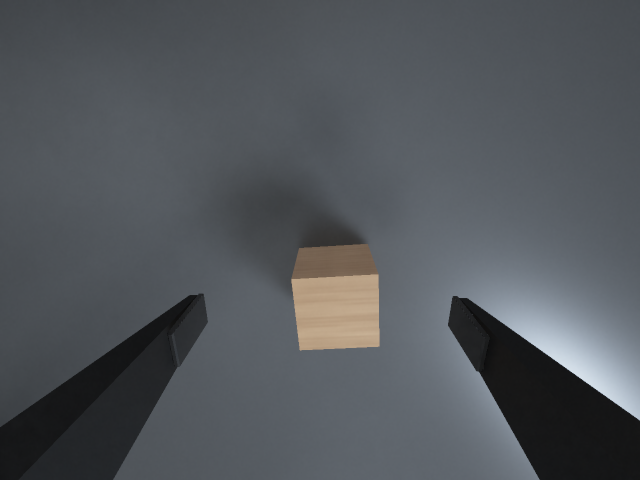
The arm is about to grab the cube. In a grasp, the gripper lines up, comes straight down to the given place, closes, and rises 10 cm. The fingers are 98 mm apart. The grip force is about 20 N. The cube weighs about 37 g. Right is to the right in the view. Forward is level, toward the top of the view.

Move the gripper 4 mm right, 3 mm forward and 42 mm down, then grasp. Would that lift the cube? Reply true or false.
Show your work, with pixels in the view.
Open fingertips: (242, 260) and (427, 262)
Their height above the table: 15 mm
Way in: clear.
The fingers overlap it by 24 mm from their tips.
Width at the pads: 39 mm
Once gripped, the pads press on it head-on.
Weight: about 37 g
Center of mass: (336, 293), 17 mm horizontally from the middle of where it's gripped
The pads can hold that.
Answer: true
